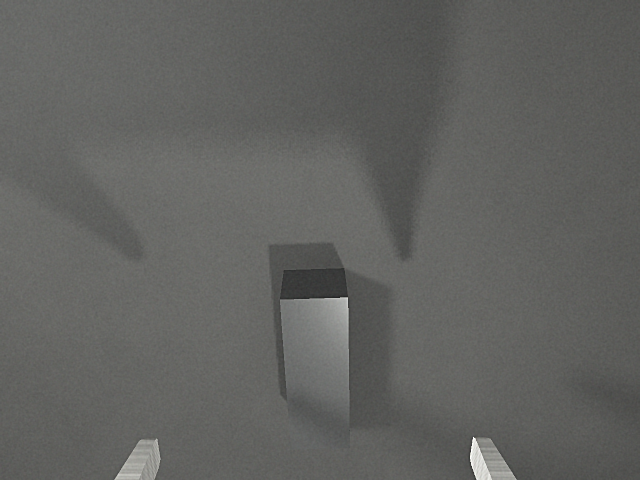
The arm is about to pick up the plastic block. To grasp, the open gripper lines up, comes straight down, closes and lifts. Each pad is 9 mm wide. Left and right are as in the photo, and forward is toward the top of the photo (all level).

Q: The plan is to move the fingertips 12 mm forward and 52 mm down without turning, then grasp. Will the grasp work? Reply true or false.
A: true

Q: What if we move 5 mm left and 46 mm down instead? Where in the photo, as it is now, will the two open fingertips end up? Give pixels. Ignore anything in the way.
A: (181, 347) and (418, 346)
